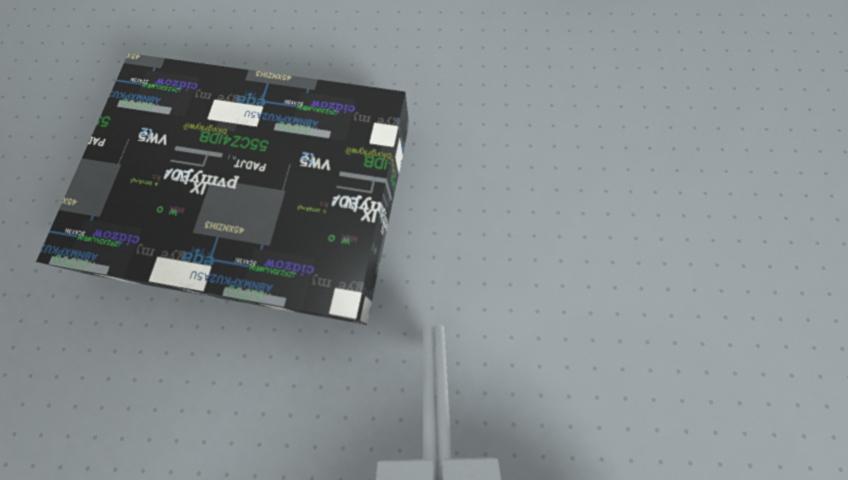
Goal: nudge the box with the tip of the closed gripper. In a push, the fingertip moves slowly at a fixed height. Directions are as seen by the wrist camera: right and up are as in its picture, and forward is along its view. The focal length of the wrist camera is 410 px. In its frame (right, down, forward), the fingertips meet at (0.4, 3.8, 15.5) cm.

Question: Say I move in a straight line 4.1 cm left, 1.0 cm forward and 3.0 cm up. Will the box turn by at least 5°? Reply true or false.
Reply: false

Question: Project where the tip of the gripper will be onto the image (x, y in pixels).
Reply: (332, 260)

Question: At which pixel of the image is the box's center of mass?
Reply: (244, 185)

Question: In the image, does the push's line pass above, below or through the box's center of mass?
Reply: Through it

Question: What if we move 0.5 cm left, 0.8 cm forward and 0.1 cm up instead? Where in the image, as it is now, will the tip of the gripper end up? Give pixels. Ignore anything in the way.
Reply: (420, 333)

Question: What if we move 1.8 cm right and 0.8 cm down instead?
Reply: (482, 361)

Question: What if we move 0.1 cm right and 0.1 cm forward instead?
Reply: (435, 341)
